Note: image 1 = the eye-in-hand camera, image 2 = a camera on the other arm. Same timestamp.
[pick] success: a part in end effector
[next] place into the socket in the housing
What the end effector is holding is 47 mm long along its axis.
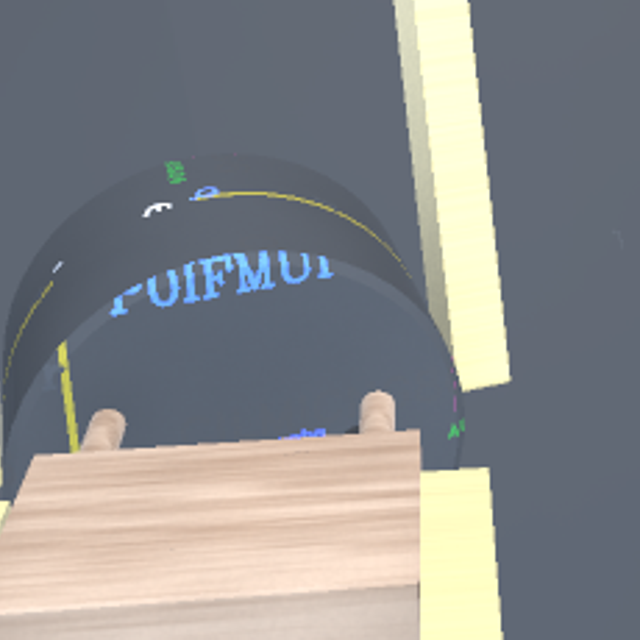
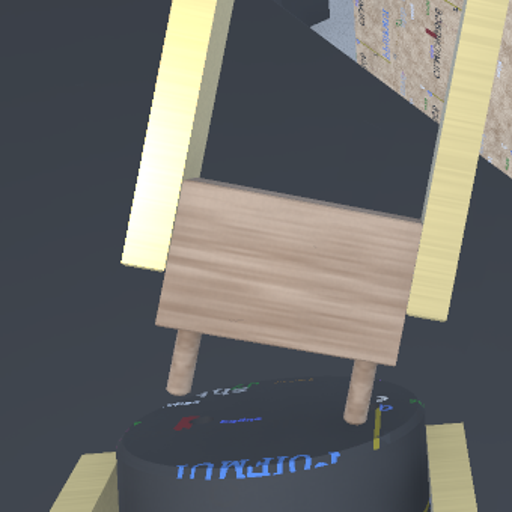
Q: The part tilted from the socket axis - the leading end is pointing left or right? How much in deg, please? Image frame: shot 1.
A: 13.8° right
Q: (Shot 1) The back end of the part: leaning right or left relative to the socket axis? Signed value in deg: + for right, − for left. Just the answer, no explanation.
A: -13.8
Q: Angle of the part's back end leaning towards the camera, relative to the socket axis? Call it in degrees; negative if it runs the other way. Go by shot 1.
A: 3.9
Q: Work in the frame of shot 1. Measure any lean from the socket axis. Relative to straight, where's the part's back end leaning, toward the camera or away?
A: It's leaning toward the camera.
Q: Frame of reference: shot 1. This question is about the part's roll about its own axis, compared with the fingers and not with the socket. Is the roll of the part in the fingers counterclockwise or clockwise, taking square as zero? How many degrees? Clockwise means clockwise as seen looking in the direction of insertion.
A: 0.0°
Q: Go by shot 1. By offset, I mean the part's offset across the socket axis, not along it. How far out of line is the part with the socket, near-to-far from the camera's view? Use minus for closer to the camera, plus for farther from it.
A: -12.5 mm
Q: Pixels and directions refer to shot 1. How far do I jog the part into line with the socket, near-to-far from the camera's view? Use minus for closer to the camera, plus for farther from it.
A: +12.5 mm
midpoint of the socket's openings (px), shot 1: (231, 468)
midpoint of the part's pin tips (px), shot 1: (244, 413)
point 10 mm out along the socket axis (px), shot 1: (240, 507)
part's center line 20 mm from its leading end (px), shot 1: (227, 494)
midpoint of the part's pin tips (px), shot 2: (266, 407)
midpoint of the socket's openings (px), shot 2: (285, 413)
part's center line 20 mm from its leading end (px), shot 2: (284, 319)
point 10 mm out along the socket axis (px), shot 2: (283, 371)
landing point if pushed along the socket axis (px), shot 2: (268, 431)
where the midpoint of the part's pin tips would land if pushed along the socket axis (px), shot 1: (239, 393)
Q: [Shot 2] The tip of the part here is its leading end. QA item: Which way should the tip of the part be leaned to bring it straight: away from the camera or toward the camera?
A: The tip should be leaned 4.4° toward the camera.
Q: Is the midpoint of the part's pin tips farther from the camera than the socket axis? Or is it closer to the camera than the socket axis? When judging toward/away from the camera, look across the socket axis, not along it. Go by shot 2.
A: closer
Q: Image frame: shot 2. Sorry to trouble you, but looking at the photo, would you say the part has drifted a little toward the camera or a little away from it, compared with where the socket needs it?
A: toward
